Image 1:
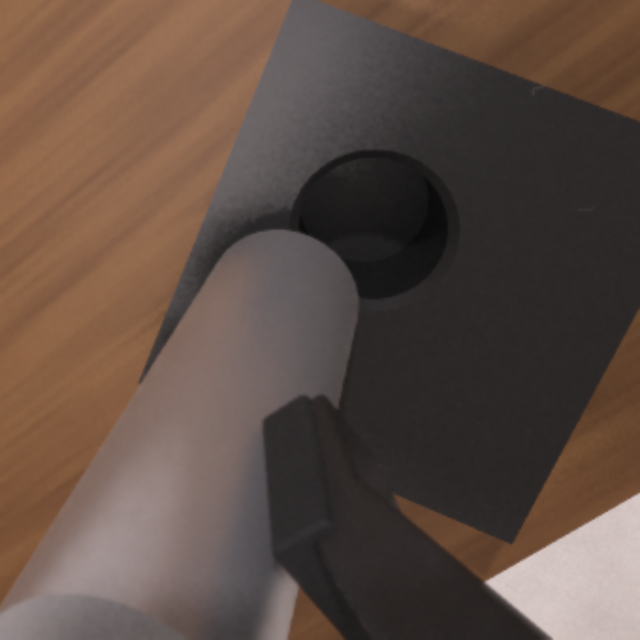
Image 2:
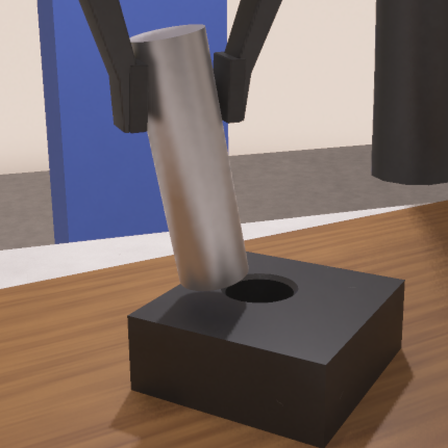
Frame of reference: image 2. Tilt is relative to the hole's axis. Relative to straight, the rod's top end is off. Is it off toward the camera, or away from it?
toward
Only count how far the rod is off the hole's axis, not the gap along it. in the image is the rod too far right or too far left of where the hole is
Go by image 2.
too far left
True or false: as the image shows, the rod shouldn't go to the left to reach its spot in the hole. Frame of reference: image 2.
True
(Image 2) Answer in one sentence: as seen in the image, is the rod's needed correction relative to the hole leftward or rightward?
Its needed correction is rightward.
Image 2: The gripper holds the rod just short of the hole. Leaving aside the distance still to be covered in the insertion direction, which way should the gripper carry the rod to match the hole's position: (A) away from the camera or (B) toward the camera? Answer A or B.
A
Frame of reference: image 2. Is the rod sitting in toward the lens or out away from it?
in
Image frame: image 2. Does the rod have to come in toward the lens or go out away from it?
out
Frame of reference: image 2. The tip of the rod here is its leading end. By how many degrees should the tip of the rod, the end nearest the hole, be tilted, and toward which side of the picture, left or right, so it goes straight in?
9° to the left
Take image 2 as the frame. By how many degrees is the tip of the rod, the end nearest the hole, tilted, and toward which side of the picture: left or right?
9° to the right
